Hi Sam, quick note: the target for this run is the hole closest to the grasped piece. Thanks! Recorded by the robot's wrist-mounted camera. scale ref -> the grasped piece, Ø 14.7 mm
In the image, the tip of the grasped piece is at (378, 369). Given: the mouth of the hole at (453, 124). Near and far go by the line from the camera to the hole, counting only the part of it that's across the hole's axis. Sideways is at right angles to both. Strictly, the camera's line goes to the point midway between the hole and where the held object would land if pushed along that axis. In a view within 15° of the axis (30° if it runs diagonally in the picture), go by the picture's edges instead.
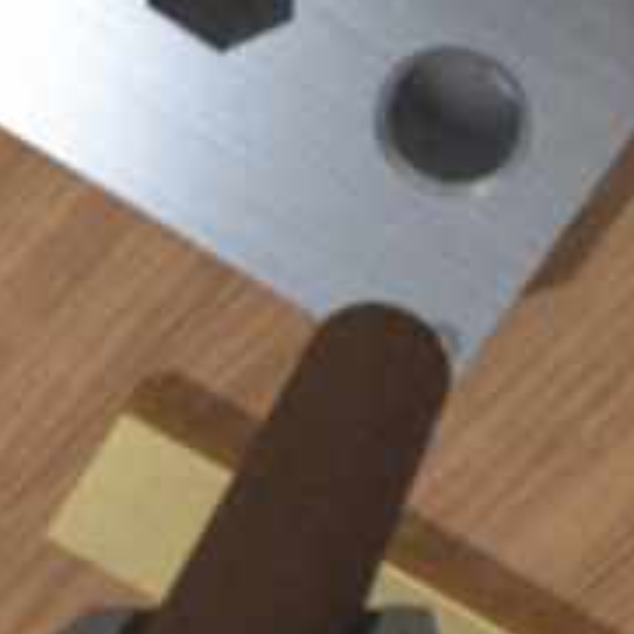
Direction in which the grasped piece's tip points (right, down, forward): [0.03, -0.46, 0.89]
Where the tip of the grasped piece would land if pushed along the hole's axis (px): (453, 140)

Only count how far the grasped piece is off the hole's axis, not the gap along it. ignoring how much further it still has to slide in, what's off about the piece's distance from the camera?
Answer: it's too far

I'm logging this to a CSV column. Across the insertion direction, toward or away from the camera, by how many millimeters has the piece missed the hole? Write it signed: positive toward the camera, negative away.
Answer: -2.0

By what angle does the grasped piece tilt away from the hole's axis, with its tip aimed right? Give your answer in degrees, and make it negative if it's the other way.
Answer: 3

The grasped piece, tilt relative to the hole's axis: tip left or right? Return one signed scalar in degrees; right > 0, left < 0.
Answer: 3
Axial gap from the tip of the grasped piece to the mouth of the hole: 73.4 mm
